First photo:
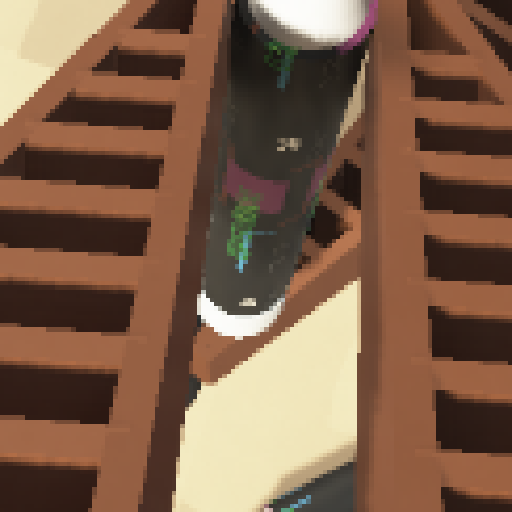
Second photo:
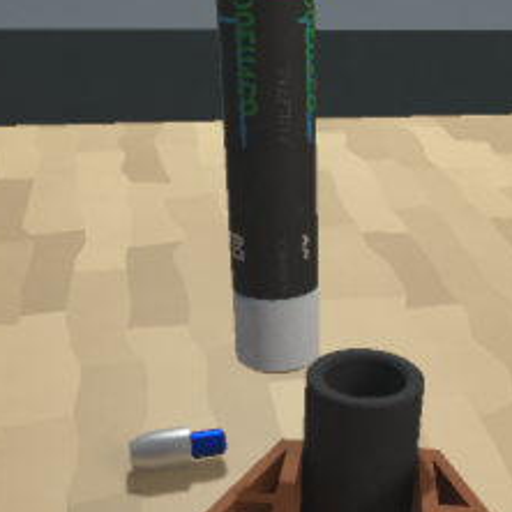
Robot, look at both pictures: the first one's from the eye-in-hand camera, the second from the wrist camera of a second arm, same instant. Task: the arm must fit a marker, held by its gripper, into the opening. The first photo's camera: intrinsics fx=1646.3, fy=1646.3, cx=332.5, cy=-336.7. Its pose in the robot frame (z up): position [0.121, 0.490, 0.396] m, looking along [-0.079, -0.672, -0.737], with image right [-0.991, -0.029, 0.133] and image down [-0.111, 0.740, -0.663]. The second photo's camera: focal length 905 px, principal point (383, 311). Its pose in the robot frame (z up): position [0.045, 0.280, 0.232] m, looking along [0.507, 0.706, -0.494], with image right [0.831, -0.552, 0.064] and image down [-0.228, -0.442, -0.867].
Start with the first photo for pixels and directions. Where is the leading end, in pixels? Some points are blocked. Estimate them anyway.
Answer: (239, 290)
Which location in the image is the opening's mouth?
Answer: (144, 264)
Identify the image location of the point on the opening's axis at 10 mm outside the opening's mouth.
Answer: (143, 242)
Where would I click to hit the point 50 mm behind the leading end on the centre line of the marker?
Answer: (263, 188)
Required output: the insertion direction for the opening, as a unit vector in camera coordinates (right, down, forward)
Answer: [-0.08, 0.62, 0.78]
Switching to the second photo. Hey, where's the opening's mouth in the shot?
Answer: (365, 374)
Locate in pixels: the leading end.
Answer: (278, 358)
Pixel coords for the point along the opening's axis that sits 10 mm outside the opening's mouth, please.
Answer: (369, 323)
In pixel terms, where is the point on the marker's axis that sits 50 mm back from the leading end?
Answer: (267, 48)
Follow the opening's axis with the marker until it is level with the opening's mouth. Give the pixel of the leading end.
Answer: (277, 382)
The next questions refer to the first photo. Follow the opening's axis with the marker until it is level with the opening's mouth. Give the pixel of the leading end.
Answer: (238, 300)
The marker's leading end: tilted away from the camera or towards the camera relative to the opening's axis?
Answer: Away
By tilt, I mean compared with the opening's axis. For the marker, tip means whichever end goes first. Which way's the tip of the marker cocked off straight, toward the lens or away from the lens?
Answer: Away
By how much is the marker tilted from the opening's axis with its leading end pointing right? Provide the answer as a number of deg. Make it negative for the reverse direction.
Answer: -1
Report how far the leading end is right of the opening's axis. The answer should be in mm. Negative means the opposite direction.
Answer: 14.6
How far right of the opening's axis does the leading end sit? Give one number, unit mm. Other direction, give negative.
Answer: 14.6
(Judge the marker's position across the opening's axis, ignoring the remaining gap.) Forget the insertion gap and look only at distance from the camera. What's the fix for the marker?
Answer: Move it away from the camera.
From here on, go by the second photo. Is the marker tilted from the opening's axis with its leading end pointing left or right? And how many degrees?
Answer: Right, 3°
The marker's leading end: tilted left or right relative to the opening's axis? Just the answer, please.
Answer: Right
